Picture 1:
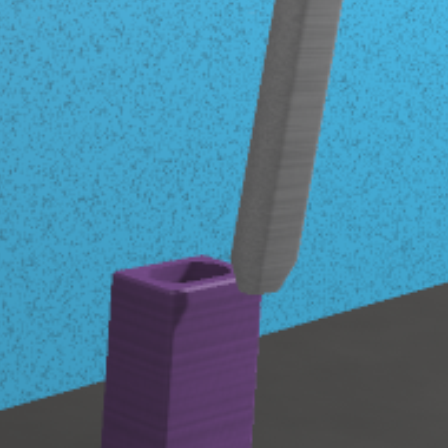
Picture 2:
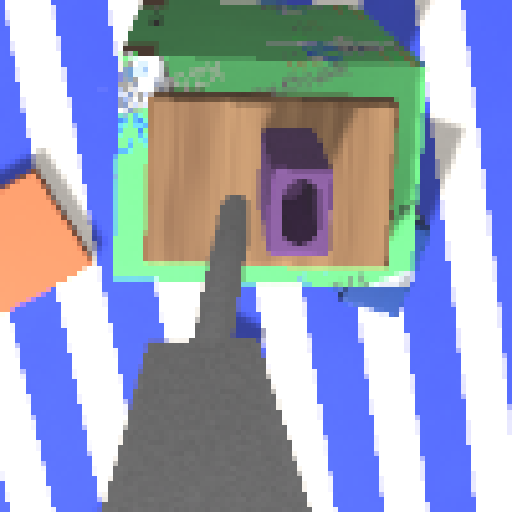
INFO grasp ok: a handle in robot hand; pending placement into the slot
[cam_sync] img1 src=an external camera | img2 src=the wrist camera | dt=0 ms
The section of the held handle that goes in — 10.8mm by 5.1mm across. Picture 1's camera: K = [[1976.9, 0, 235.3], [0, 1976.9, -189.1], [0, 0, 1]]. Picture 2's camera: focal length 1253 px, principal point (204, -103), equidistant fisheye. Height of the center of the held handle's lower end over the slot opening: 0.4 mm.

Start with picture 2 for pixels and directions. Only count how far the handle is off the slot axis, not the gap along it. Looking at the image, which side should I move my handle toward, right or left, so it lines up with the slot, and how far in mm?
Right, 12.1 mm
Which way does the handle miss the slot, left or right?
left
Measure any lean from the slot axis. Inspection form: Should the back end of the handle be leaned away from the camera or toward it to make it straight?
The back end should be leaned 2° toward the camera.
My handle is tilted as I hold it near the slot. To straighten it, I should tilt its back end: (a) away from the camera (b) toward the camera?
b
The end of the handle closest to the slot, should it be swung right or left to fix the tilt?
It should be swung left.
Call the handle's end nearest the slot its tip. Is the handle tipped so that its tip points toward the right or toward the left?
Its tip points toward the right.
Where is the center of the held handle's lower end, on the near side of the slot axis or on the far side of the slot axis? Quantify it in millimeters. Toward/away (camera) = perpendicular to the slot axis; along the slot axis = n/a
Near side, 2.6 mm
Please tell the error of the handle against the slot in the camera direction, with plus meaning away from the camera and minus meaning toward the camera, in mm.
-2.6 mm
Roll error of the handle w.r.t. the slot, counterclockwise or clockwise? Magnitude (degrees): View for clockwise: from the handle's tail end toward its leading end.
Counterclockwise, 3°
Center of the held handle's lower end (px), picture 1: (258, 289)
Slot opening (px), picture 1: (188, 272)
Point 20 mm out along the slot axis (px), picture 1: (198, 122)
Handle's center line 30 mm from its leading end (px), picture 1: (298, 62)
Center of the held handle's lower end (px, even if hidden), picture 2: (236, 213)
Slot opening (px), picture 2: (300, 212)
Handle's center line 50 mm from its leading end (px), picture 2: (216, 317)
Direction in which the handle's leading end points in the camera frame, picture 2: [0.09, -0.08, 0.99]
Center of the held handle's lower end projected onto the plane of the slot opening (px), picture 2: (236, 213)
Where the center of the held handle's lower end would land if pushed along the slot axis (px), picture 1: (258, 292)
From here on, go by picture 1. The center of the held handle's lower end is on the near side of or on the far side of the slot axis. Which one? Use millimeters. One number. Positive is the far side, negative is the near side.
-8.0
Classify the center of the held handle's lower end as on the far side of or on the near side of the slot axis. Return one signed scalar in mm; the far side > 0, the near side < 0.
-8.0
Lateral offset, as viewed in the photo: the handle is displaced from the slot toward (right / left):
Right
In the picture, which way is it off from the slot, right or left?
right
